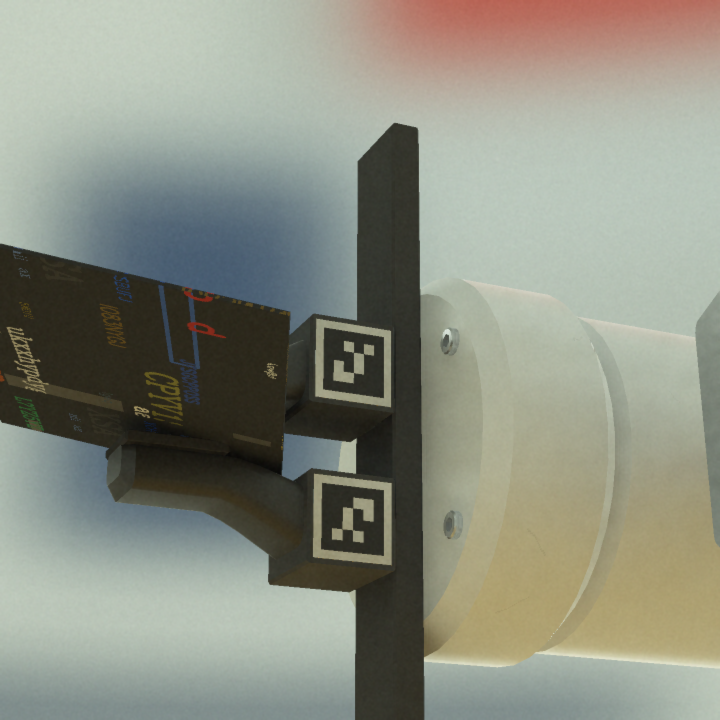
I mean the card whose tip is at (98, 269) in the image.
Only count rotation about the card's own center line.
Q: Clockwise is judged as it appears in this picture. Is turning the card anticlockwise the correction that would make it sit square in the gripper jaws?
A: yes
